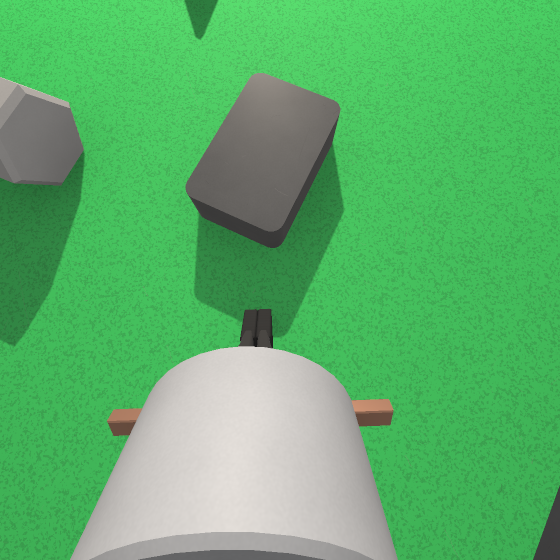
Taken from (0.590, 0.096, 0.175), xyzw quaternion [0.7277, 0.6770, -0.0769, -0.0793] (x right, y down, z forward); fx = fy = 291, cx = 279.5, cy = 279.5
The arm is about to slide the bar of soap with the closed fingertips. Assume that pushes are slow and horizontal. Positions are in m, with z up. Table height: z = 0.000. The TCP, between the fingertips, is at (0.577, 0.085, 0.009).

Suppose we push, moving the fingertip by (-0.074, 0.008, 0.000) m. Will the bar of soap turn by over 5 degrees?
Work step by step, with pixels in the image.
The push goes from (259, 323) to (265, 202).
In the image, it goes mostly up.
The center of mass is at (266, 161).
The push's line passes through the center of mass.
Pushing up, through the center of mass, slides it with almost no turn.
Answer: No
